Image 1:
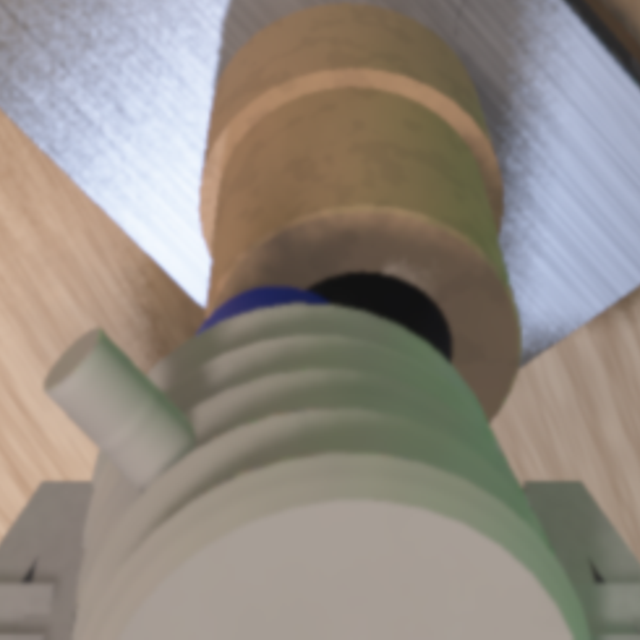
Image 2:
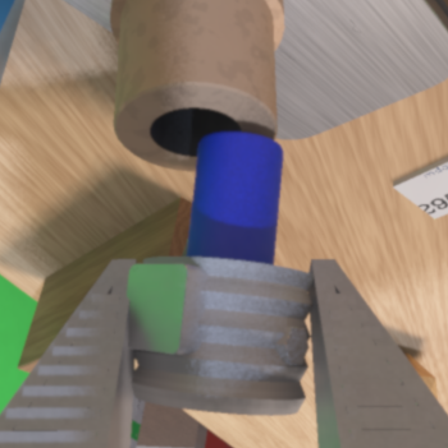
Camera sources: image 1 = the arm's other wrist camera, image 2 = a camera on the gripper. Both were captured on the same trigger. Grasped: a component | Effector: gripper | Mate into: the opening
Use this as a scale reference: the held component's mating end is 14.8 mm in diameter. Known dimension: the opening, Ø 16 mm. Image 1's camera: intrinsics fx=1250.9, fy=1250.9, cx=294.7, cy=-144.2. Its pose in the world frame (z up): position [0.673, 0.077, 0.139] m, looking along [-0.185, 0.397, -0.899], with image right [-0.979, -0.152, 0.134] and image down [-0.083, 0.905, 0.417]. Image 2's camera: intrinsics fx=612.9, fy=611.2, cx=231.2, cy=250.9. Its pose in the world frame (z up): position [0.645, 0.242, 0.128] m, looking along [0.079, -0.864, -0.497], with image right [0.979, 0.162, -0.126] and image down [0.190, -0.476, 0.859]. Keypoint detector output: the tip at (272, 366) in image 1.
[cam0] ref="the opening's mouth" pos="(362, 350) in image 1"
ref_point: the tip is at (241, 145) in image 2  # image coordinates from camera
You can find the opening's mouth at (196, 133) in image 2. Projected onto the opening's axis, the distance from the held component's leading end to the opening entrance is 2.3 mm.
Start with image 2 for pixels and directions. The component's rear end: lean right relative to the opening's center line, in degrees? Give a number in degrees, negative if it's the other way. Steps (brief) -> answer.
Tip at (241, 145)
30 mm back along its center line: (224, 319)
If it were straight, that would be at (243, 314)
The difference has a component of 18.3 px left
At about 6.25 px/mm, that's 18.3 / 6.25 = 2.9 mm
Its rear end leans asin(2.9 / 30) = 6° that way, so its tip points right
Final answer: -6
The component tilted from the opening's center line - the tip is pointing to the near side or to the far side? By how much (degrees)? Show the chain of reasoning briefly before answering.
If it were straight, the component would be seen about 59° from end-on
It's seen about 72° from end-on
Its rear end leans 72 - 59 = 13° to the far side, so its tip points to the near side
Final answer: 13 deg to the near side
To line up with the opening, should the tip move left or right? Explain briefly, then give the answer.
Tip at (241, 145), opening at (196, 133)
Gap along the axis ≈ 2.3 mm
Pushed straight in, it lands at (241, 134)
Its miss has a component of 45.2 px right
Scale that way ≈ 5.77 px/mm
Offset = 45.2 / 5.77 = 7.8 mm
Final answer: Left
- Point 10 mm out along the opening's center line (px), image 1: (368, 432)
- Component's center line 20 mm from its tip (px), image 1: (295, 496)
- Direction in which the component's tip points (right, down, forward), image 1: [-0.10, -0.05, 0.99]
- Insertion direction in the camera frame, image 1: [0.00, -0.27, 0.96]
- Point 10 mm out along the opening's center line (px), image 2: (195, 185)
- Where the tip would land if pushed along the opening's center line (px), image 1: (273, 348)
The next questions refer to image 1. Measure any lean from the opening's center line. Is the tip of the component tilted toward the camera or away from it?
away
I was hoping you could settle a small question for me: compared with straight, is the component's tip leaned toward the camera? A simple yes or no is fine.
No
